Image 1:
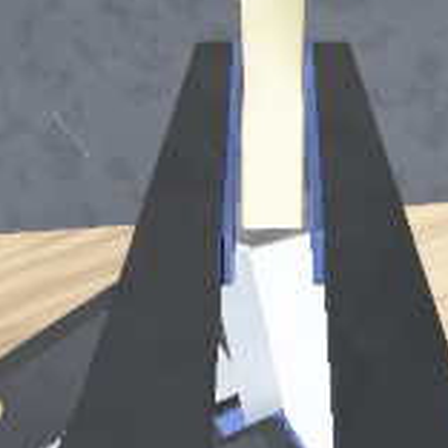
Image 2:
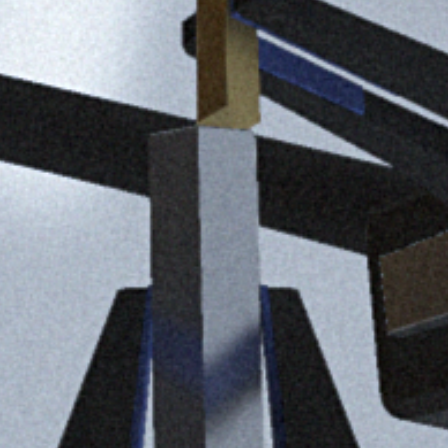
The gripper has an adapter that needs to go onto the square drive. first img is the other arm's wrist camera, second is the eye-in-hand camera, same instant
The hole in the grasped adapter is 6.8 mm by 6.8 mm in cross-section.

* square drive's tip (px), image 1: (272,210)
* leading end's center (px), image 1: (270,217)
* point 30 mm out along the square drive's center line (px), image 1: (272,428)
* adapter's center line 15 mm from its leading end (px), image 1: (296,338)
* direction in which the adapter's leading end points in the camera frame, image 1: [-0.20, -0.97, -0.16]
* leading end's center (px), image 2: (203,138)
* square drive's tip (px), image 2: (228,122)
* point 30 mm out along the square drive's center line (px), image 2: (232,335)
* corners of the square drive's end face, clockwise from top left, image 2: (195,124), (226,105), (262,121), (230,139)
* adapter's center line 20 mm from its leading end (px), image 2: (207,291)
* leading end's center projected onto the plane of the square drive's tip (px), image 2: (203,110)
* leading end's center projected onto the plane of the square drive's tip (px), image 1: (270,184)
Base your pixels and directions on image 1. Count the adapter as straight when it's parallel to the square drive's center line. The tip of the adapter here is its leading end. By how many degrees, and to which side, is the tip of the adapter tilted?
11° to the left
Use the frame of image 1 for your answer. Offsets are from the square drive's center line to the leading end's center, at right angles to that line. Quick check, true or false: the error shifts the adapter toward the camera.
False
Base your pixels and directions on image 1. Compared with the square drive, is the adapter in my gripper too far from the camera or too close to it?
It's too far from the camera.
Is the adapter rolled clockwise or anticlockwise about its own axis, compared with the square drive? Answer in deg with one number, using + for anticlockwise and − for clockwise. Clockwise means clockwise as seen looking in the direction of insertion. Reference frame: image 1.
16
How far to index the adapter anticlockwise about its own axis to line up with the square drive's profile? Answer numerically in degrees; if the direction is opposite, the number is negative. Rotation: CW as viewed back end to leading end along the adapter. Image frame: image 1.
-16
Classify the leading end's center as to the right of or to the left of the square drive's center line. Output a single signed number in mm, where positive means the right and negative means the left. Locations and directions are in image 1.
-0.3
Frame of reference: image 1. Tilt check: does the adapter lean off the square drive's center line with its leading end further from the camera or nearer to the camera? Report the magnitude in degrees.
12 degrees further
